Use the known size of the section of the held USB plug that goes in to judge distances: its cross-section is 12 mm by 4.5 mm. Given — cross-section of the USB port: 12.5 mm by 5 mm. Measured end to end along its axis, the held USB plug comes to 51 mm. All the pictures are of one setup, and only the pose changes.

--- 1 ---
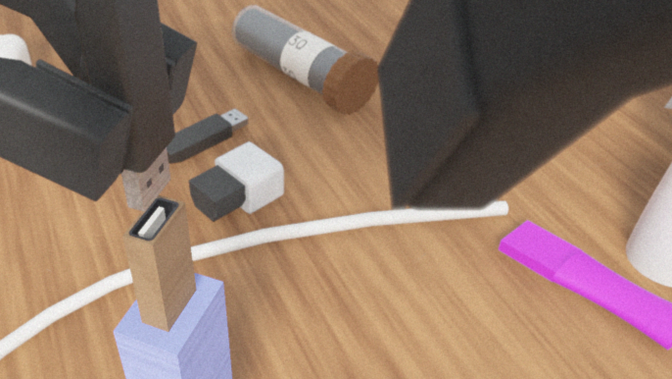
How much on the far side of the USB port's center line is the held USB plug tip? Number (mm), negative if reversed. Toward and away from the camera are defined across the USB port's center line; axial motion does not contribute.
0.0
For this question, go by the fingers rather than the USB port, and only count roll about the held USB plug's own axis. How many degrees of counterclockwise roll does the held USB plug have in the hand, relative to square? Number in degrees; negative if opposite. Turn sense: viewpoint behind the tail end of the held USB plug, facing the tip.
0
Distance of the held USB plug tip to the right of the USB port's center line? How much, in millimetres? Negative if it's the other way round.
0.0
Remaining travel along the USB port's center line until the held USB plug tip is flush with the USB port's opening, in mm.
7.6 mm

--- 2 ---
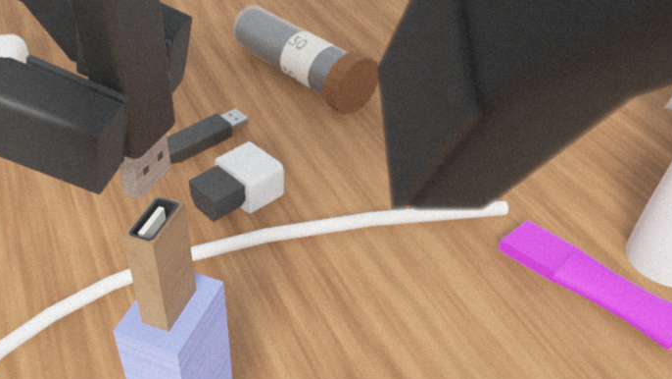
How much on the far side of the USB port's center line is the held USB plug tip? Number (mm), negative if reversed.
-0.1
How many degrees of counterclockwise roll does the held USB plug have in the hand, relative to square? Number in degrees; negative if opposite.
-7
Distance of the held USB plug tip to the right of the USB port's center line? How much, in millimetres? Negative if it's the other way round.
0.1
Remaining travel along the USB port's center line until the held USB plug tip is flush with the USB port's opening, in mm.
11.2 mm

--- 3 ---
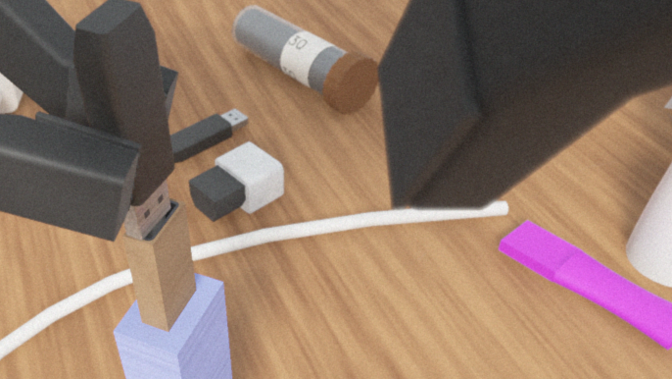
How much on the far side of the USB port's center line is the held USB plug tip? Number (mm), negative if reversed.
-1.0
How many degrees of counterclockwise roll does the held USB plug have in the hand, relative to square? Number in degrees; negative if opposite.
-18
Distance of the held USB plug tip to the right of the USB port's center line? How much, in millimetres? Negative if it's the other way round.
-1.3
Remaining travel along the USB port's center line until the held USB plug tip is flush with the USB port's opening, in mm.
0.4 mm
